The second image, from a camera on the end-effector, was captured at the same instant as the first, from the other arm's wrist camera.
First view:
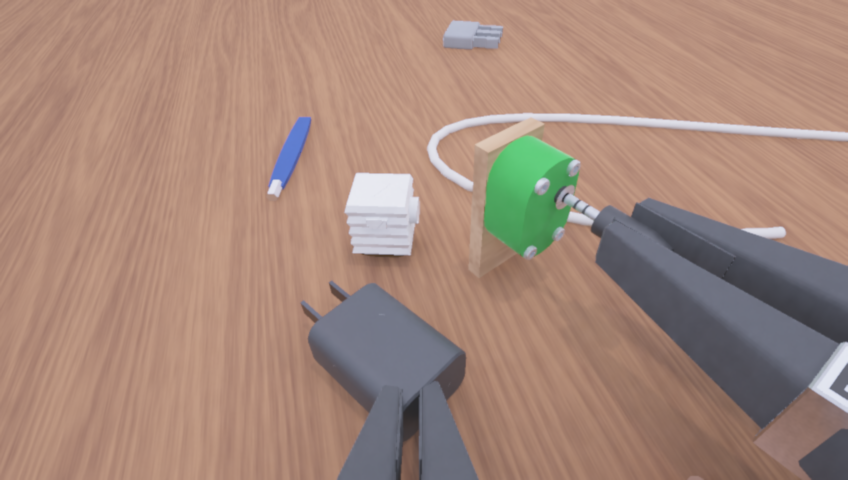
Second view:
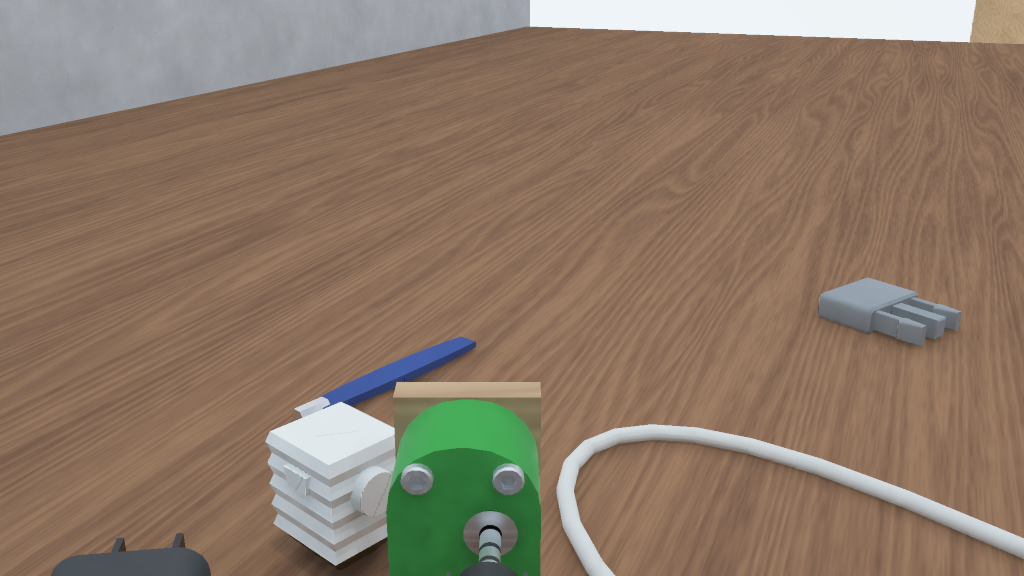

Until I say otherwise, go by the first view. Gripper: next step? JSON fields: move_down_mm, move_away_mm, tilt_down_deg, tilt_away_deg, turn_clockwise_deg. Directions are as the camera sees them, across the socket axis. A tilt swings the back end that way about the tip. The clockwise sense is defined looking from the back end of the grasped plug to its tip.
{"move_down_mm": 0.0, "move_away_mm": 0.0, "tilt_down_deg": 0, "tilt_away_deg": 0, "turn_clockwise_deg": 0}
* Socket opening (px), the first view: [565, 197]
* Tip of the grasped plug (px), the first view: [566, 198]
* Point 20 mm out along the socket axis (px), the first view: [616, 228]
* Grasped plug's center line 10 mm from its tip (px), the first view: [591, 213]
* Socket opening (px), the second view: [490, 534]
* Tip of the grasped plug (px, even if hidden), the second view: [490, 536]
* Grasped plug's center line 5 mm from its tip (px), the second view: [489, 554]
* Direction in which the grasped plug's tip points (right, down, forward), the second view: [0.00, -0.35, 0.94]
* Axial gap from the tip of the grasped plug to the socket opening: 0.5 mm
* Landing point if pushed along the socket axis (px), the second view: [490, 534]
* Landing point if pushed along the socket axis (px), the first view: [565, 197]
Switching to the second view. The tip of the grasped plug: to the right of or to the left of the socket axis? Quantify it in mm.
0.0 mm
